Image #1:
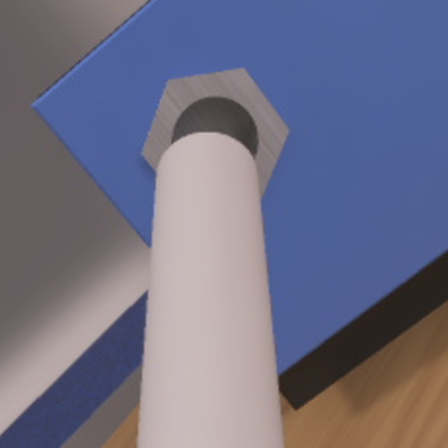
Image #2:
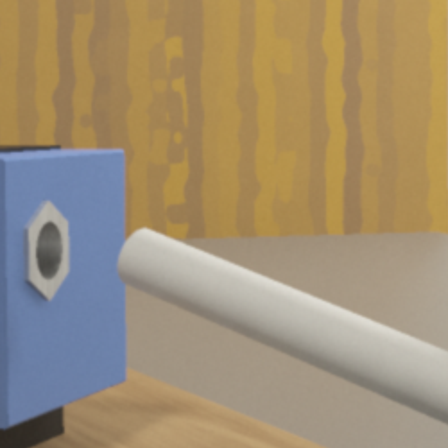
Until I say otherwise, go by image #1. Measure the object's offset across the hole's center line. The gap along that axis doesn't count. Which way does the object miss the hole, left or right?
left
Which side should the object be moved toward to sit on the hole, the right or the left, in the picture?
right
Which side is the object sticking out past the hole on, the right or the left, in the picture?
left
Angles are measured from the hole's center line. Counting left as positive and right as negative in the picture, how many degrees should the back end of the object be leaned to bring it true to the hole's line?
-2°
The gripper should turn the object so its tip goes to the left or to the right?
So the tip goes to the left.
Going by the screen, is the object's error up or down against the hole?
The error is down on the screen.
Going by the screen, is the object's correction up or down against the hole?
The correction is up on the screen.
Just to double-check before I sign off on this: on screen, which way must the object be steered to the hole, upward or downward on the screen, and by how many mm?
Upward, 3.3 mm
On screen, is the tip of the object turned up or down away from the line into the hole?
up
